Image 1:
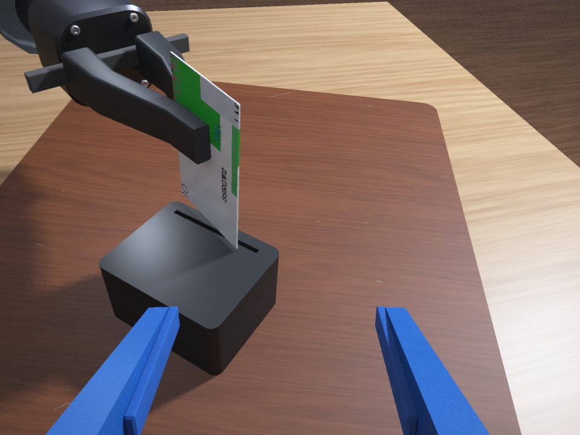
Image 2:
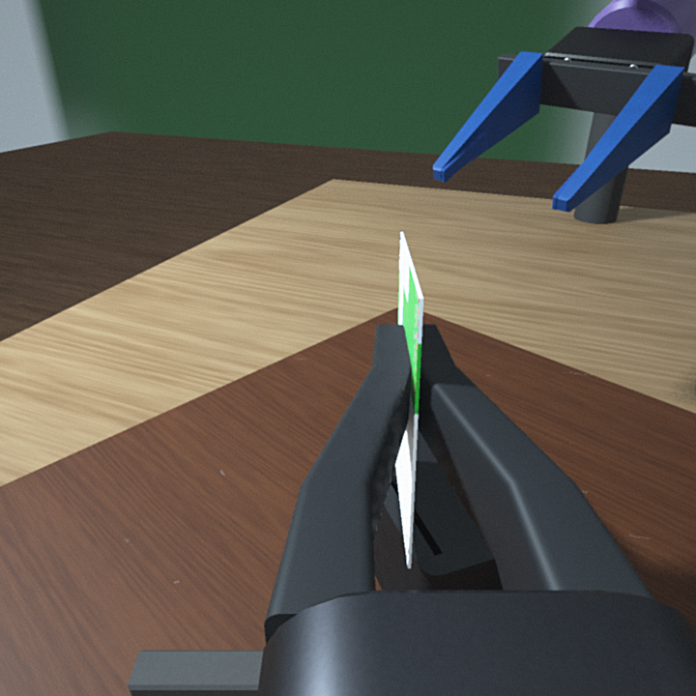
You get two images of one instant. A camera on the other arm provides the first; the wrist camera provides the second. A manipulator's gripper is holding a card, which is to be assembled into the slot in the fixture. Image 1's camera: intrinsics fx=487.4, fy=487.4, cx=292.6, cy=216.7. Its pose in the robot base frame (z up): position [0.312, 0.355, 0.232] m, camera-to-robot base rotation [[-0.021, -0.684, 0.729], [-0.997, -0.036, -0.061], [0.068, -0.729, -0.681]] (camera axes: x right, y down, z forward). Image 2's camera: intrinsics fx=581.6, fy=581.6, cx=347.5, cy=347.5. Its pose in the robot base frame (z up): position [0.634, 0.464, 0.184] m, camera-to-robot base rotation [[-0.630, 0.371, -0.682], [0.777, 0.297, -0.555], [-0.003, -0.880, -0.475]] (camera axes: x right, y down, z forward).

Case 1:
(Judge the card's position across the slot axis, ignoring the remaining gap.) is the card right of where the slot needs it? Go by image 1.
no
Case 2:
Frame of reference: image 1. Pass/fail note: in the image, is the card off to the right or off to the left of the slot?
Off to the left
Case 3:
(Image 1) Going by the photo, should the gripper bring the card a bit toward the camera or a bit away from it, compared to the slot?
A bit toward the camera, 7 mm.
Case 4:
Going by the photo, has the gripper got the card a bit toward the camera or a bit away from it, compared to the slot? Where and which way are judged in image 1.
A bit away from the camera, 7 mm.
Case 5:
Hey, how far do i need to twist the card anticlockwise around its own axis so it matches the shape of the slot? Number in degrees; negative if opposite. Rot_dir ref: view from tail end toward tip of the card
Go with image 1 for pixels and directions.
20
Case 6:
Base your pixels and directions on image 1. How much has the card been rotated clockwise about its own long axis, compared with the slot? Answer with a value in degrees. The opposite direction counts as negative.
20
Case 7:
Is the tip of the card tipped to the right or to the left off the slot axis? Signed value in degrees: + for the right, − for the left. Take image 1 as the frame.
-1
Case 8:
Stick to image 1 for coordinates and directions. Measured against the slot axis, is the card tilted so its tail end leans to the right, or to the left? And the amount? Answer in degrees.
1° right
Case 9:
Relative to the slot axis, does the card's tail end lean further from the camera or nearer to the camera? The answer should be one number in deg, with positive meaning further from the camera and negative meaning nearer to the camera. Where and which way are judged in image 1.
-1
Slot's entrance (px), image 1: [215, 230]
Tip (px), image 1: [208, 219]
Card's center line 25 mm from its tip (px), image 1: [207, 184]
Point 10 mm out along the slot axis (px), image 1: [214, 217]
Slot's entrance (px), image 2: [401, 495]
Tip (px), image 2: [401, 505]
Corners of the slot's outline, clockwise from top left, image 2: [368, 448], [375, 447], [442, 553], [434, 555]
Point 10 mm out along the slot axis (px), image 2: [403, 472]
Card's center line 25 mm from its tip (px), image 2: [403, 444]
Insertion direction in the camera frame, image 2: [0.00, 0.88, 0.48]
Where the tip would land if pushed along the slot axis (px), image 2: [401, 510]
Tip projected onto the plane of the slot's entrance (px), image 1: [208, 222]
